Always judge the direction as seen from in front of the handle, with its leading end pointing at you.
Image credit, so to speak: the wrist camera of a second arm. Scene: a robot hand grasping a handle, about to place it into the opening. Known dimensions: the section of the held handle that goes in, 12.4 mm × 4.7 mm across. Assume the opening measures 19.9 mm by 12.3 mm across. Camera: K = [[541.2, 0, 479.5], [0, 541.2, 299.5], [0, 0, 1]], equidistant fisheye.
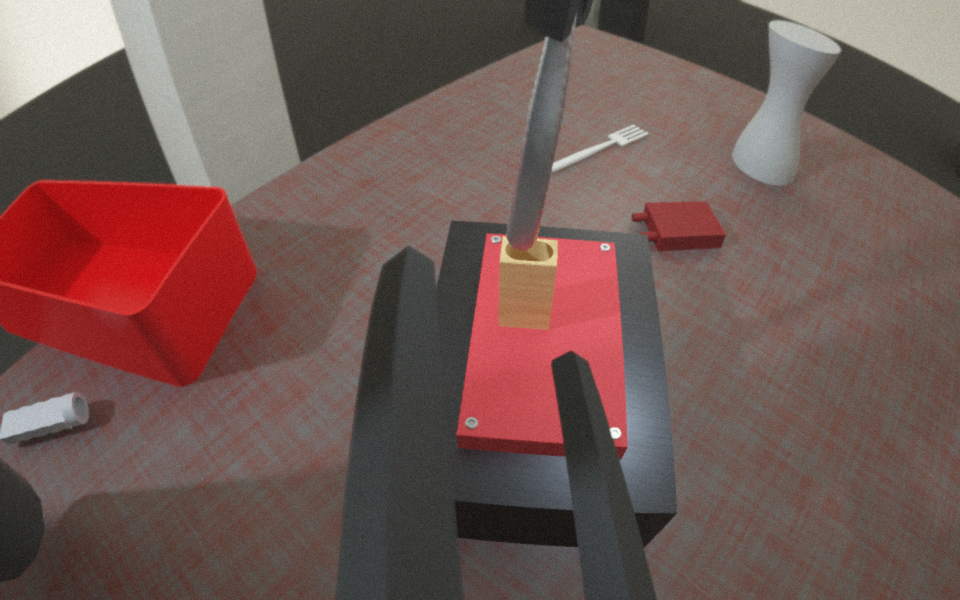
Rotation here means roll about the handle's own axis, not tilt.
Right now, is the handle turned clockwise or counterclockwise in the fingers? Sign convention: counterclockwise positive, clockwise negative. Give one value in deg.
-18
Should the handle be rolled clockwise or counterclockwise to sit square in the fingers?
Counterclockwise
